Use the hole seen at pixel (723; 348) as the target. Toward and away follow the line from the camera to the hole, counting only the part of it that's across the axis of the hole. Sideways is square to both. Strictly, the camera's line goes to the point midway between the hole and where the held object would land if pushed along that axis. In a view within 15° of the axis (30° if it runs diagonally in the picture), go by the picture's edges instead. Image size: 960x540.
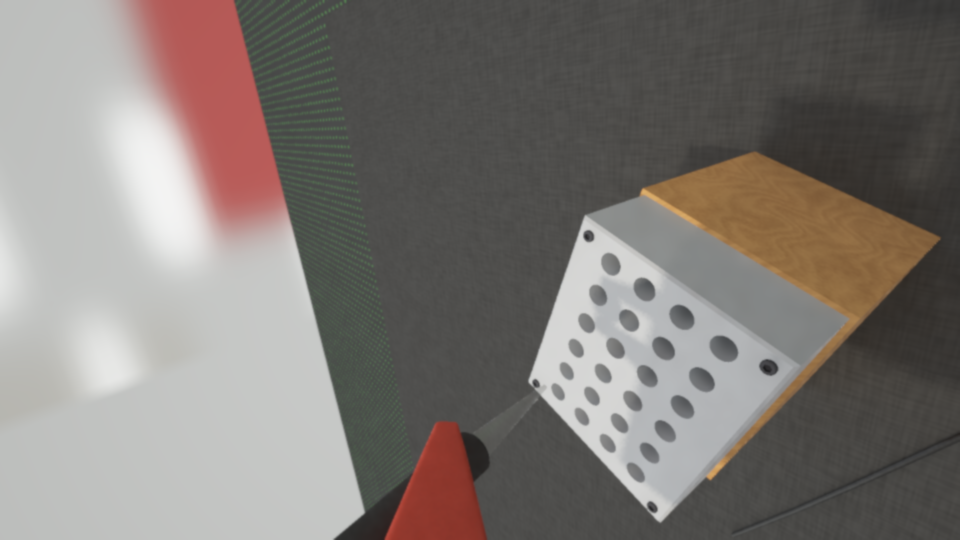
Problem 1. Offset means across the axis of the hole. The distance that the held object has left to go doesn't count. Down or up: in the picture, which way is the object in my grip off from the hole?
up
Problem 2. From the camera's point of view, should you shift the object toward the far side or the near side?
The near side
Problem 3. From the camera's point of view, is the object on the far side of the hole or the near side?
The far side
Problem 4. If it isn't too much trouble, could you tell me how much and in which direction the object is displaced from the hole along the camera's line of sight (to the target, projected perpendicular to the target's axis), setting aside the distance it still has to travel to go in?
18.9 mm away from the camera
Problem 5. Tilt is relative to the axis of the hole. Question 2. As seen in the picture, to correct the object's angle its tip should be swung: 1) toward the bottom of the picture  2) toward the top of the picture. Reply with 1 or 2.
1
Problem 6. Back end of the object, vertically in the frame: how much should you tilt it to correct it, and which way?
9°, up
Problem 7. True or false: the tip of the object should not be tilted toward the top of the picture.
True
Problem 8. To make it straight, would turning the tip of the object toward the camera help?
Yes
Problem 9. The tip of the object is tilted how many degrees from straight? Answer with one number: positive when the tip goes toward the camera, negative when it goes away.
-7°
